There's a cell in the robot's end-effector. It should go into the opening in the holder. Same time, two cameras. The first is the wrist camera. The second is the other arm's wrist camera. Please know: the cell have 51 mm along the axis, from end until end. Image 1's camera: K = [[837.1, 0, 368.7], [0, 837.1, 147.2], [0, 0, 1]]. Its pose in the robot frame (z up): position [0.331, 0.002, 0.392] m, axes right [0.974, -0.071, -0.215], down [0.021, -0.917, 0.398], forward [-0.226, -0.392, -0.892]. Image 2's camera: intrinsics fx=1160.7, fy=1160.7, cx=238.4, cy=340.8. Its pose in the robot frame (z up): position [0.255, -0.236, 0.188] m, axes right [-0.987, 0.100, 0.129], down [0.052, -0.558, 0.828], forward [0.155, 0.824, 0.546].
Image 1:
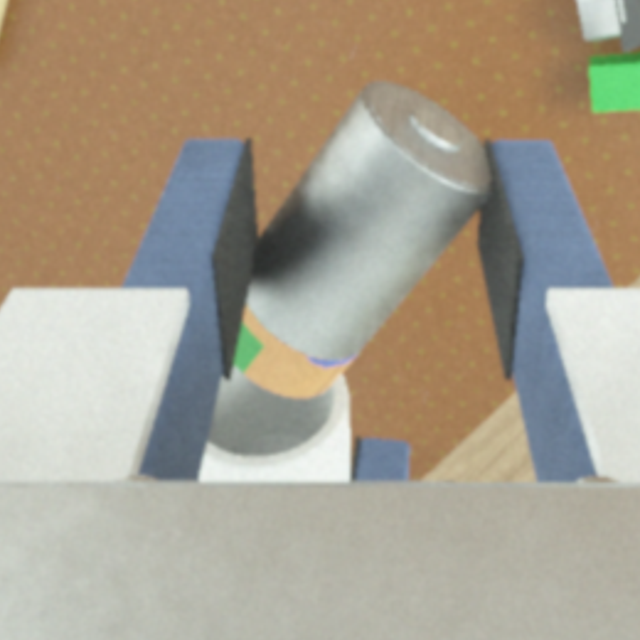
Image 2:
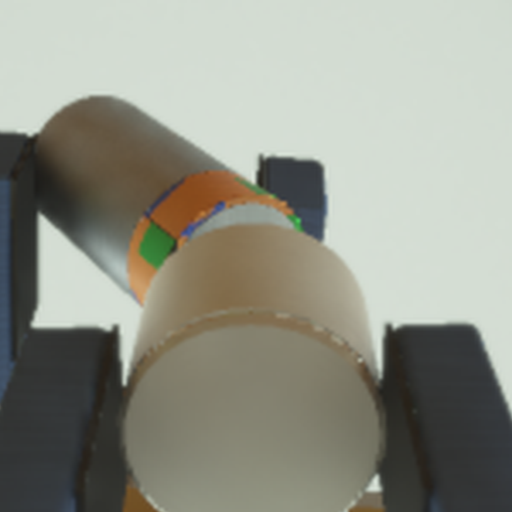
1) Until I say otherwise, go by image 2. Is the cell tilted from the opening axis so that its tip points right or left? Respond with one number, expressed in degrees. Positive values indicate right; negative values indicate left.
33
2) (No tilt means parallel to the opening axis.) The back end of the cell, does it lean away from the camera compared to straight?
No
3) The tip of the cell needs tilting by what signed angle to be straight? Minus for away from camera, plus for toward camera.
+3°
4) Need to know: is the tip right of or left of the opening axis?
left
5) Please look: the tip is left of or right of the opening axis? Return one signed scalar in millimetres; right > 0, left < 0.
-3
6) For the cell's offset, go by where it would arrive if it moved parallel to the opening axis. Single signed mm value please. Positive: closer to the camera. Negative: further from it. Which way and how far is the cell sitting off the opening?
1
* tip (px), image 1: (275, 338)
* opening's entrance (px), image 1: (263, 398)
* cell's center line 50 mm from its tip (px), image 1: (433, 133)
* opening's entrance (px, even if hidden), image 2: (254, 327)
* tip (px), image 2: (236, 277)
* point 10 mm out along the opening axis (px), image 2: (255, 297)
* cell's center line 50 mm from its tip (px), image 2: (93, 164)
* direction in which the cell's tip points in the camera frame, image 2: [0.52, 0.45, -0.73]
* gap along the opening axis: 14 mm
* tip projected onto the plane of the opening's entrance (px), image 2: (234, 319)
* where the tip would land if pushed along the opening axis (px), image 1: (280, 394)
